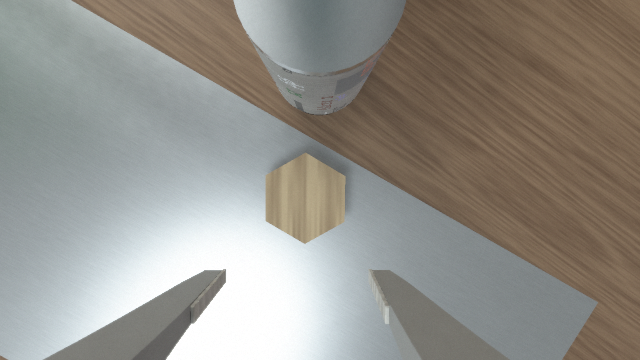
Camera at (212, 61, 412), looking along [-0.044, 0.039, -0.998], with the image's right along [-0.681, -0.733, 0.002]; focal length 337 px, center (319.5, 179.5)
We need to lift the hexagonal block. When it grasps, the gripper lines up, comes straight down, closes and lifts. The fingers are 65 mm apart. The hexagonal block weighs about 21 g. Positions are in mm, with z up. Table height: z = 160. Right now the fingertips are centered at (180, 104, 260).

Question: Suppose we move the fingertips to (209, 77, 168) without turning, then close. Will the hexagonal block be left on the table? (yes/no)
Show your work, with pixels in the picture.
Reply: Open fingertips: (260, 178) and (350, 178)
Their height above the table: 8 mm
Way in: clear.
The fingers overlap it by 5 mm from their tips.
Width at the pads: 56 mm
Once gripped, the pads press on it head-on.
Weight: about 21 g
Center of mass: (305, 197), 15 mm horizontally from the middle of where it's gripped
The pads can hold that.
Answer: no

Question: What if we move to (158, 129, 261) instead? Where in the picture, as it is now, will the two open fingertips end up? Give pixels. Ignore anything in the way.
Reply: (218, 347) and (359, 347)

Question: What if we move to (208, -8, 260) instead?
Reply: (365, 60) and (512, 60)

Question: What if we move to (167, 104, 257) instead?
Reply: (246, 293) and (384, 293)

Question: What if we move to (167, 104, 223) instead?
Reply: (259, 269) and (373, 269)

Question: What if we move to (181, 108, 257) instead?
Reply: (220, 276) and (359, 276)
